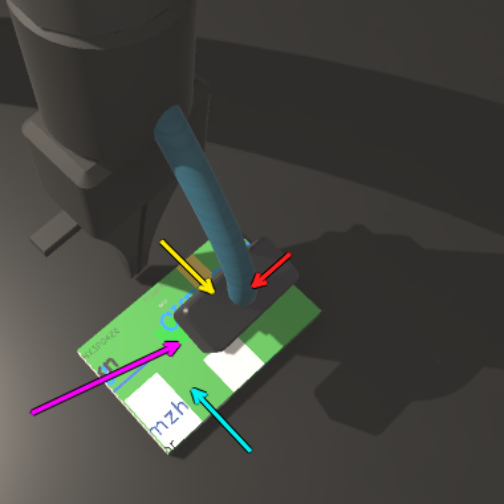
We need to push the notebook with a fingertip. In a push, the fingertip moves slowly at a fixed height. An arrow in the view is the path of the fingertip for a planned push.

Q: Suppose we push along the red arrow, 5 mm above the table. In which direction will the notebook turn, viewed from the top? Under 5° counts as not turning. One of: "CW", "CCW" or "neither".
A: neither
